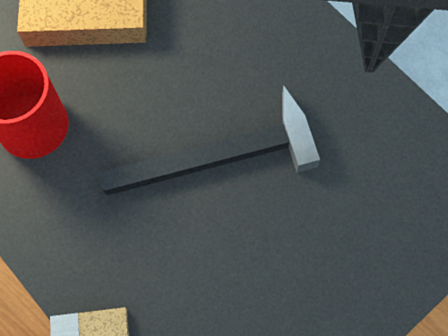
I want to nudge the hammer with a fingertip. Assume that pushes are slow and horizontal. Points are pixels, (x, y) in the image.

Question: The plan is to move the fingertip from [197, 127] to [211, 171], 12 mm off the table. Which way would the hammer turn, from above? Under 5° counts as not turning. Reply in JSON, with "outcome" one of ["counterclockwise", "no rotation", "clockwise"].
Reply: {"outcome": "counterclockwise"}
